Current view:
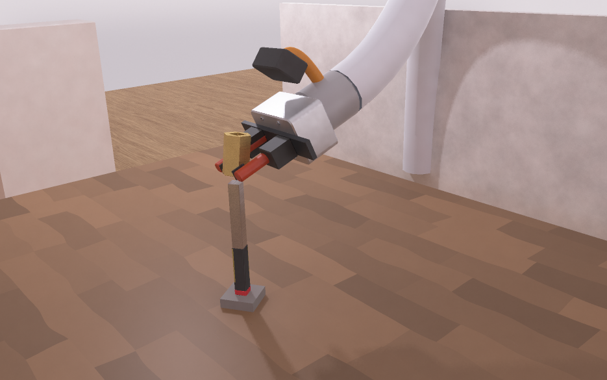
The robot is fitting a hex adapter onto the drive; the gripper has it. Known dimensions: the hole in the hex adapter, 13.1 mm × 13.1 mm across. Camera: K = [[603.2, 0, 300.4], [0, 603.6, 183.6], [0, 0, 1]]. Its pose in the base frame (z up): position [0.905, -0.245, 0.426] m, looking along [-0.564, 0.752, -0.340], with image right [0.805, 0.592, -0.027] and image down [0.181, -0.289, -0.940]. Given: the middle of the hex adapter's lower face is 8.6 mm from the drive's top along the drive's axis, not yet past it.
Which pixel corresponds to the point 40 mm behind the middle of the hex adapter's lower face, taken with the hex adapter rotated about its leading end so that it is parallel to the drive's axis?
(233, 136)
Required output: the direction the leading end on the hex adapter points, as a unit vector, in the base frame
[-0.02, -0.13, -0.99]
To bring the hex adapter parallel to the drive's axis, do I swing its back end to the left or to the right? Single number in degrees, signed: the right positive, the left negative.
-6.3
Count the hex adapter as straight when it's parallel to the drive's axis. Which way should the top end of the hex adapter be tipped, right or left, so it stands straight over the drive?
It should be tipped left.
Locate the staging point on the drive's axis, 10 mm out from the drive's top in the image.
(234, 173)
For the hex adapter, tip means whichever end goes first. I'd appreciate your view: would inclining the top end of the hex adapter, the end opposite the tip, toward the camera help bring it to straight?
Yes
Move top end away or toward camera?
toward
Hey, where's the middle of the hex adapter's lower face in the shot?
(235, 173)
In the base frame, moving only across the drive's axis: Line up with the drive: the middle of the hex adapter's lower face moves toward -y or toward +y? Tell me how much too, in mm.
-y, 2 mm
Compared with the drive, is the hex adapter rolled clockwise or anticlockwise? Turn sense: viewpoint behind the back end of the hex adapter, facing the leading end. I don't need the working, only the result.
clockwise
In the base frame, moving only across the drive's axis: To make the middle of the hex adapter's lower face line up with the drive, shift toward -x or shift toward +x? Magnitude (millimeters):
+x, 1 mm
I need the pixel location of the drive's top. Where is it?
(235, 182)
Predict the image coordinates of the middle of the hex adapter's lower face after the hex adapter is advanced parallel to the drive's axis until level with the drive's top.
(236, 181)
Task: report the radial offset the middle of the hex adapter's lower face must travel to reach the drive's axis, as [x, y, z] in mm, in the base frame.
[0.8, -1.9, 0.0]
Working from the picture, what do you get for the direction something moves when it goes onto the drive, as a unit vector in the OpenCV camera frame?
[0.03, 0.94, 0.34]
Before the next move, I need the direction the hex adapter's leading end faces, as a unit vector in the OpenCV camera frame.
[-0.07, 0.97, 0.25]
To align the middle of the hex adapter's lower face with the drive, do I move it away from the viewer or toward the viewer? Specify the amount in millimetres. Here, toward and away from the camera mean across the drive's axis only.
Hard to tell from this view: probably between 11 mm toward and 3 mm away. A closer look or another angle would help.
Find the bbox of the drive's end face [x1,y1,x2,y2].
[227, 179, 243, 184]
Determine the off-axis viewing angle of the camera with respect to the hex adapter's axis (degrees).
76.1°
